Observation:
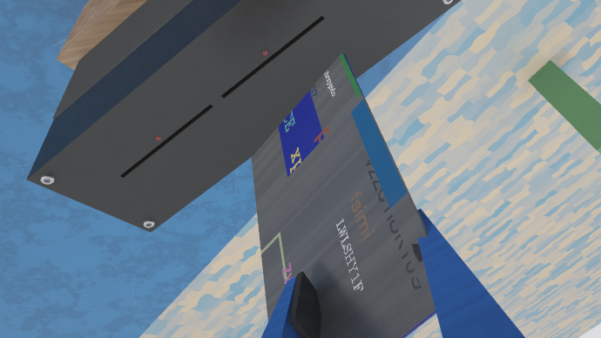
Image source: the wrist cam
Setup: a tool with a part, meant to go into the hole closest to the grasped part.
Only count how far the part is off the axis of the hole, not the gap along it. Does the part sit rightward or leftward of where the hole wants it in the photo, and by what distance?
Rightward, 4.8 mm
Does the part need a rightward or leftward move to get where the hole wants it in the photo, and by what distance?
Leftward, 4.8 mm
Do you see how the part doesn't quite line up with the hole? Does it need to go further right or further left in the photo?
It needs to go further left.
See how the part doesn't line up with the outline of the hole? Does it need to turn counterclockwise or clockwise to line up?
clockwise
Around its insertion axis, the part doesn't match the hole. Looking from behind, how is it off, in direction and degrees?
Counter-clockwise by 13°
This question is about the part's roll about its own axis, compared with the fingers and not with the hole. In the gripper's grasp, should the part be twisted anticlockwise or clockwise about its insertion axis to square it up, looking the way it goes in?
Clockwise
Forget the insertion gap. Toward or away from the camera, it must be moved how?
Toward the camera
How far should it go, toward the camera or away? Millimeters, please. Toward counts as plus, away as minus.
+1.4 mm
